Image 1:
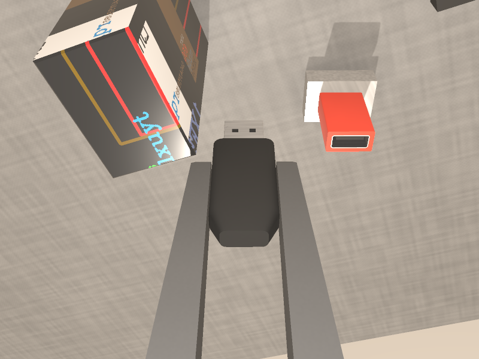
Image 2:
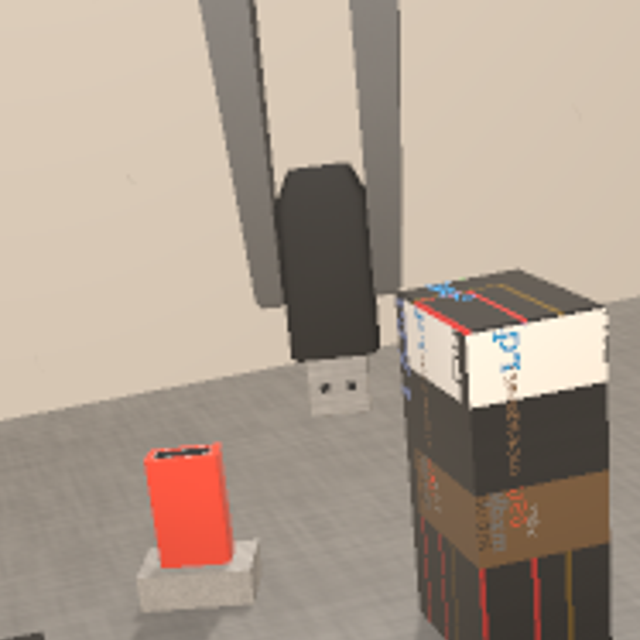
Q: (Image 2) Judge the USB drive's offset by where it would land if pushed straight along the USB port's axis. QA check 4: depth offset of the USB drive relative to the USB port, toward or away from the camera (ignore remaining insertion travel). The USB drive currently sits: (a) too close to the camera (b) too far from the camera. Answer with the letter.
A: a

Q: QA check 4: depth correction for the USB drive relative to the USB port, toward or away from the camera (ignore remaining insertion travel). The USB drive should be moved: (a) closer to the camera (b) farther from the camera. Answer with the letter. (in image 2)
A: b

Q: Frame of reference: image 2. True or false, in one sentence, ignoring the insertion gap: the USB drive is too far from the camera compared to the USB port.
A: False, it is not too far from the camera.

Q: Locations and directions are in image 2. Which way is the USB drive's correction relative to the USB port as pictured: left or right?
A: Left

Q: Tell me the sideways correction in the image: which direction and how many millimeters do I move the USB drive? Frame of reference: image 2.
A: Left, 34.7 mm

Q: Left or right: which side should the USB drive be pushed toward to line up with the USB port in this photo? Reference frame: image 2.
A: left
